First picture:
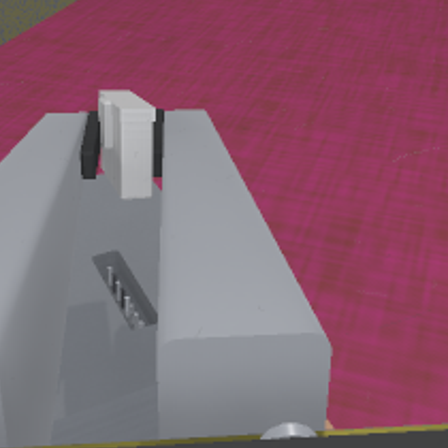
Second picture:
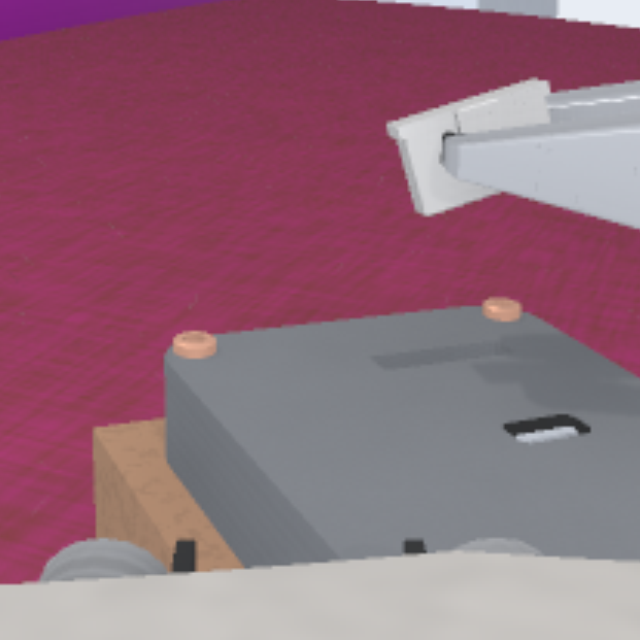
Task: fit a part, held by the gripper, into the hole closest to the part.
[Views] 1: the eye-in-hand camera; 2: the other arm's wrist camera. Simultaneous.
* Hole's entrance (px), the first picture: (124, 287)
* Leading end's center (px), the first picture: (124, 182)
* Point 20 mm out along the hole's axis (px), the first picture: (119, 196)
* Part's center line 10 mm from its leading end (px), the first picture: (125, 123)
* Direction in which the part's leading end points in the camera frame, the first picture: [-0.02, 0.99, 0.10]
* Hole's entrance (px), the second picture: (443, 354)
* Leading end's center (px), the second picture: (489, 192)
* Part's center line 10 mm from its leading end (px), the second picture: (474, 128)
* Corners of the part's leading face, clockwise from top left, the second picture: (415, 212), (550, 168), (563, 172), (425, 217)
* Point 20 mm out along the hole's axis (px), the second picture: (454, 231)
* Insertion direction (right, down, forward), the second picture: [-0.03, 0.92, 0.39]
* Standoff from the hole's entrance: 26.0 mm
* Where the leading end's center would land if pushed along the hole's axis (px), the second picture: (474, 352)
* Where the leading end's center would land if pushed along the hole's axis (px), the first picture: (131, 305)
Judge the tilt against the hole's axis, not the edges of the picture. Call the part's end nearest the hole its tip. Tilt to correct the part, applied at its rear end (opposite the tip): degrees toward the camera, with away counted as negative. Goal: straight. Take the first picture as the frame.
18°
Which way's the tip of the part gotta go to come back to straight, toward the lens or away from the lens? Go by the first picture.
Away
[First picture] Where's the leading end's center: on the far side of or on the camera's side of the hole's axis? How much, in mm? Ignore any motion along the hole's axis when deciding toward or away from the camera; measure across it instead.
5.3 mm to the camera's side
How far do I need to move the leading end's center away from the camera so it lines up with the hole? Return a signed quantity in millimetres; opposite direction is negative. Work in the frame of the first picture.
5.3
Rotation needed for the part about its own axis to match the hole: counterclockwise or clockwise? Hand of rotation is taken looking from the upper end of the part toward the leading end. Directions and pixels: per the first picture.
Counterclockwise
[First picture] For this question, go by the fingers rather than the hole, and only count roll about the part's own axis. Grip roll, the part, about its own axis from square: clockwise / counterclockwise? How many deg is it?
13° counterclockwise
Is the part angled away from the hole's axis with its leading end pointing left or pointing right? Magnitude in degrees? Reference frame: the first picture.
3° left
